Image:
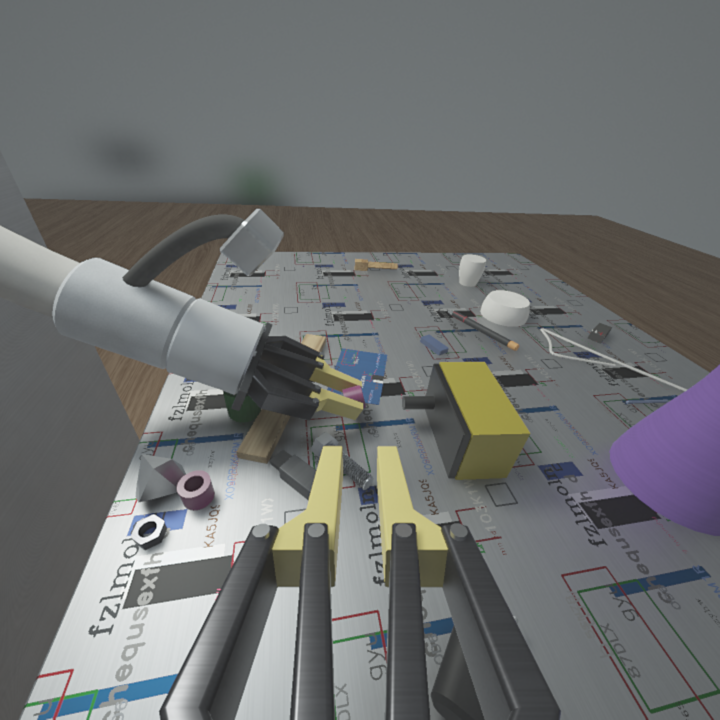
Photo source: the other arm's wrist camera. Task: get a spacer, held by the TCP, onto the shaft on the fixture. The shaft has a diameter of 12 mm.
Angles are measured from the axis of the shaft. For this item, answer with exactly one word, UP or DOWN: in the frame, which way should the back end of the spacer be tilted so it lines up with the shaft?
UP
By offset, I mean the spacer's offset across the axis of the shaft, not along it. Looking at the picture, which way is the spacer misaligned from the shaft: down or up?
Up
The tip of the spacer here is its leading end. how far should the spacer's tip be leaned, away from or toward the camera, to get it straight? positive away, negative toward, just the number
+6°
